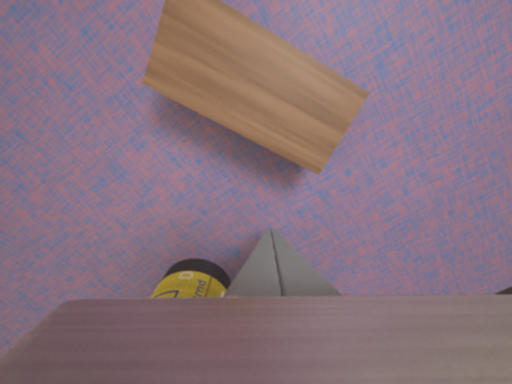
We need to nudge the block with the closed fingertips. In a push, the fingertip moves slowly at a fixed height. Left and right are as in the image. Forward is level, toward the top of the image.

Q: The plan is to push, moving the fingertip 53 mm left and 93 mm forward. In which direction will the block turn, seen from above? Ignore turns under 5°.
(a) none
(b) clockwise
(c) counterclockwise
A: b

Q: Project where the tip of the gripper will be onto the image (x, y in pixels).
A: (176, 82)

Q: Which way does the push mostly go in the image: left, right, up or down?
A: up

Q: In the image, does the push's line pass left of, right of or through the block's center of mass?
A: Left of it
